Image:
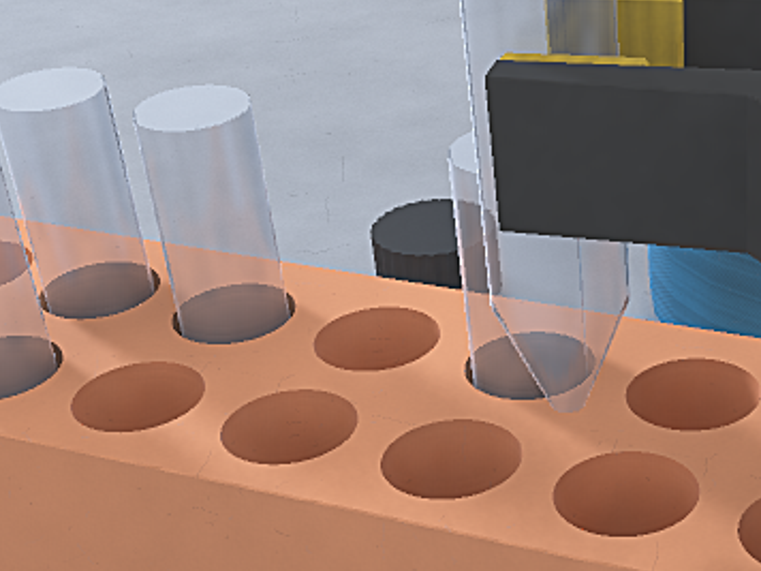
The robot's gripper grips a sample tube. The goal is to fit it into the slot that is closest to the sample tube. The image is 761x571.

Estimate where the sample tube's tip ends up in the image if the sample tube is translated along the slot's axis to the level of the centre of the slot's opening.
x=574, y=487
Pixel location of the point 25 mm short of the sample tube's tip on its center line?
x=556, y=248
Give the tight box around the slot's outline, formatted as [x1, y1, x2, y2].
[552, 451, 699, 536]
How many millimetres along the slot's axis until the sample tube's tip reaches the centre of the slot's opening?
14.9 mm
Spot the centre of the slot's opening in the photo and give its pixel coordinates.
x=626, y=492
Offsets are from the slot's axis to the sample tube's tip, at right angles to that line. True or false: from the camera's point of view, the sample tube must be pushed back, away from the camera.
False
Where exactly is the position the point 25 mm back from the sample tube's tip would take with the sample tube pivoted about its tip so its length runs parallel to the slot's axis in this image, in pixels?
x=556, y=248
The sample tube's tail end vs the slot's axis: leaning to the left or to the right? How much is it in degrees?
0°
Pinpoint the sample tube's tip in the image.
x=568, y=404
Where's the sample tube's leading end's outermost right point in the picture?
x=585, y=403
